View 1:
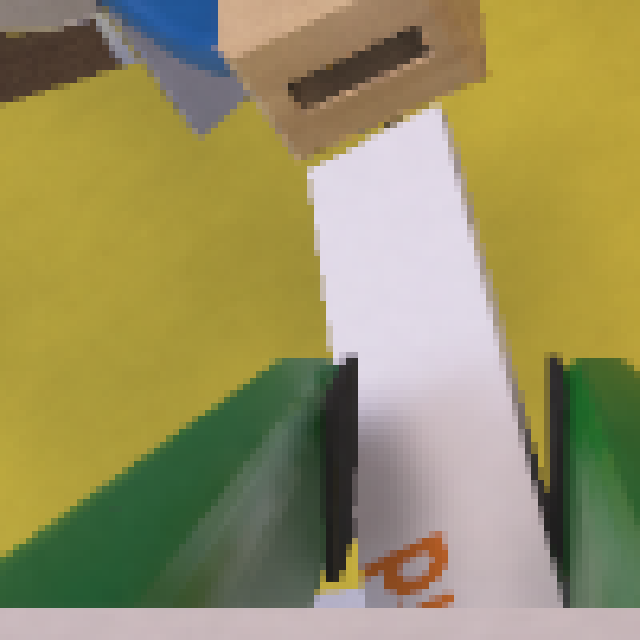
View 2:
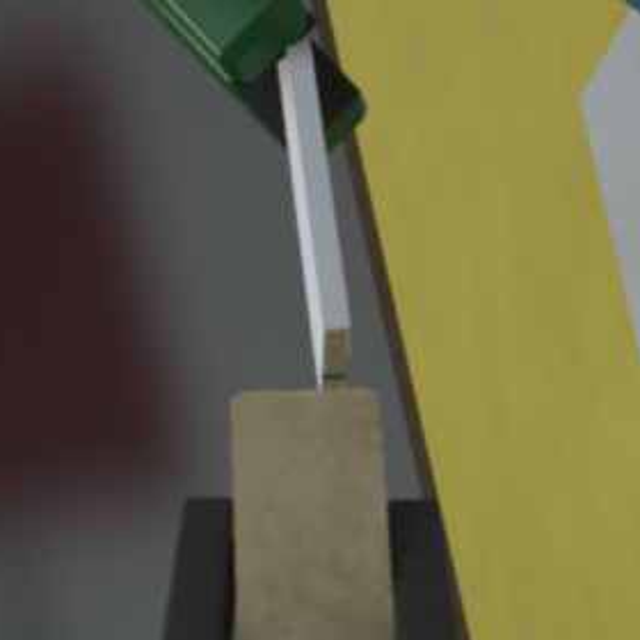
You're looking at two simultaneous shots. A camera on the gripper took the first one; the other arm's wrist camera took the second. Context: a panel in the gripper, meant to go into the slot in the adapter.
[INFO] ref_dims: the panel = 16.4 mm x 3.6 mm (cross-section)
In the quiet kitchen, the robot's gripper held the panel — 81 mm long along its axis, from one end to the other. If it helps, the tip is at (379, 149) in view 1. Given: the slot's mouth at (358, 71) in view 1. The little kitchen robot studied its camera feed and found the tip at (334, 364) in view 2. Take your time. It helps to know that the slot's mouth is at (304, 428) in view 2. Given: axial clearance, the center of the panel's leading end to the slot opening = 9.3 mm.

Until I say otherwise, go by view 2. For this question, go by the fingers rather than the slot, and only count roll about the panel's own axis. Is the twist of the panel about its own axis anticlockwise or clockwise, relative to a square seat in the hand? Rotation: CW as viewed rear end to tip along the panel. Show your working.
Across its tip, its midline runs from (321, 365) to (347, 363)
Square in the fingers, that would run from (322, 368) to (346, 360)
So it's rolled about 25° anticlockwise
Answer: Anticlockwise
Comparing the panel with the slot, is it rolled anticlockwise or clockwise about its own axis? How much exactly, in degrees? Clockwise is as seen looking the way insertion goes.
Clockwise, 1°
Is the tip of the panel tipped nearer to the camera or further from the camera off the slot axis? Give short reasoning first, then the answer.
Tip at (334, 364)
50 mm back along its center line: (298, 90)
If it were straight, that would be at (316, 61)
The difference has a component of 26.2 px further from the camera
At about 4.69 px/mm, that's 26.2 / 4.69 = 5.6 mm
Its rear end leans asin(5.6 / 50) = 6° that way, so its tip points nearer to the camera
Answer: Nearer
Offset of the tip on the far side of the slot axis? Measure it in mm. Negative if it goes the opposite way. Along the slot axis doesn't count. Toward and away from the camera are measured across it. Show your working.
View 2: tip at (334, 364), slot at (304, 428)
View 1: tip at (379, 149), slot at (358, 71)
Let g be the gap along the axis, d the offset away from view 2's camera, and s the offset to the right in view 2
s ≈ 4.6 mm
In view 2 it looks 8.4 mm out along the axis: 0.92 g - 0.4 d + 0.01 s = 8.4
In view 1 it looks 2.2 mm across the axis (right is positive): 0.92 d + 0.4 s = 2.2
Solving: g = 9.3 mm, d = 0.4 mm
Answer: 0.4
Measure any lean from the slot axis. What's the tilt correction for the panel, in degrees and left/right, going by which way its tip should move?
4° left
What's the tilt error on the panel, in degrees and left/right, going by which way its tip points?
4° right
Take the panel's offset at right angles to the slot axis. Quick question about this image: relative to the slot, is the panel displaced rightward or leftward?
It's displaced rightward.
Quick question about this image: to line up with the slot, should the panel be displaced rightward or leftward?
It should be displaced leftward.
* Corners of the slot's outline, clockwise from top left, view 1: (285, 87), (415, 27), (431, 54), (302, 113)
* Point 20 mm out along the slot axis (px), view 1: (360, 177)
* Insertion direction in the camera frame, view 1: [-0.07, -0.71, 0.70]
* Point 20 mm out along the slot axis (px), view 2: (297, 295)
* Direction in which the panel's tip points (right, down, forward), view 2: [0.11, 0.92, -0.39]
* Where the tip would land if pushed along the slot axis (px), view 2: (338, 427)
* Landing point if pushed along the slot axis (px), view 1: (378, 101)
